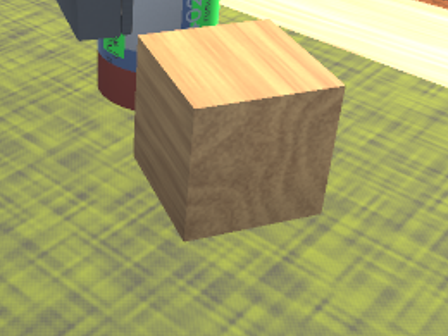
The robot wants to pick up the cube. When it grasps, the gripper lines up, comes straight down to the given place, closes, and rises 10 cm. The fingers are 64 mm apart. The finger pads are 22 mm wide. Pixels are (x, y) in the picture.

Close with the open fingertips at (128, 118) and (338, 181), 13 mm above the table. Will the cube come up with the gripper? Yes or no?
Yes
